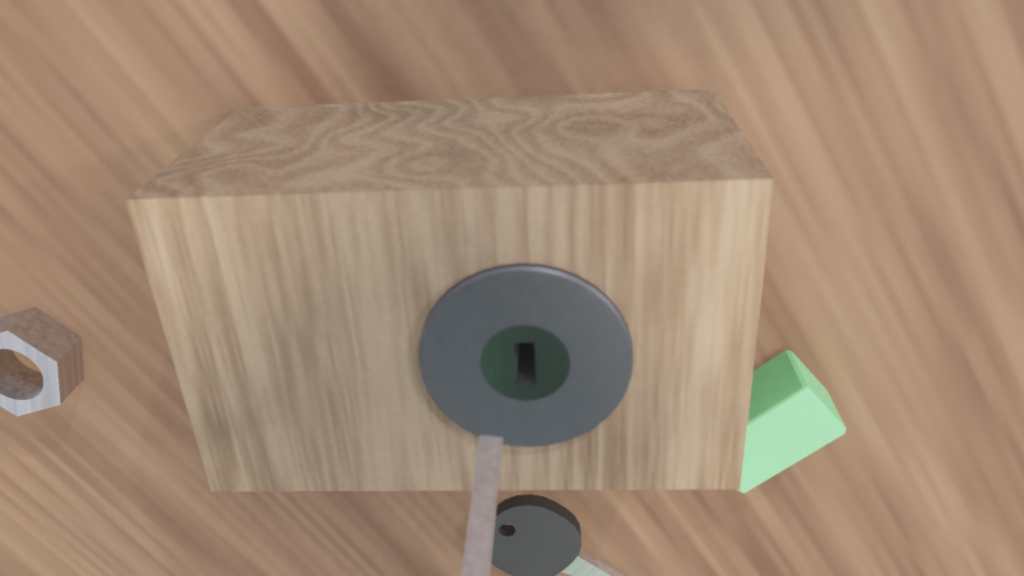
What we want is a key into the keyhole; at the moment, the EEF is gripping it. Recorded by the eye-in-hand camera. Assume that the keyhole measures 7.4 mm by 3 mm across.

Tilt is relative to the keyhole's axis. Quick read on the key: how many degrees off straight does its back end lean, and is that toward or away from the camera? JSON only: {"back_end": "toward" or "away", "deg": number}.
{"back_end": "away", "deg": 3}
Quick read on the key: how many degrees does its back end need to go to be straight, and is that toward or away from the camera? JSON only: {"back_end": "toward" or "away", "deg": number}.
{"back_end": "toward", "deg": 3}
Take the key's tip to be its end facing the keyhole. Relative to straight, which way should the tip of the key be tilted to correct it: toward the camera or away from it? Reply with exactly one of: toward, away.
away
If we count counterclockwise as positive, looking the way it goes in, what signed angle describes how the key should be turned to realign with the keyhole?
9°
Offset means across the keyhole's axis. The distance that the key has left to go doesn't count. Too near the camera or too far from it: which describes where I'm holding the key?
Too near the camera.
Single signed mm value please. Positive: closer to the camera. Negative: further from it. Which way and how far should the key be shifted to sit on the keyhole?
-1.9
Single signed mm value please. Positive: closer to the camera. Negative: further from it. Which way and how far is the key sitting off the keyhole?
1.9
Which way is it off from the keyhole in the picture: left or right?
Left
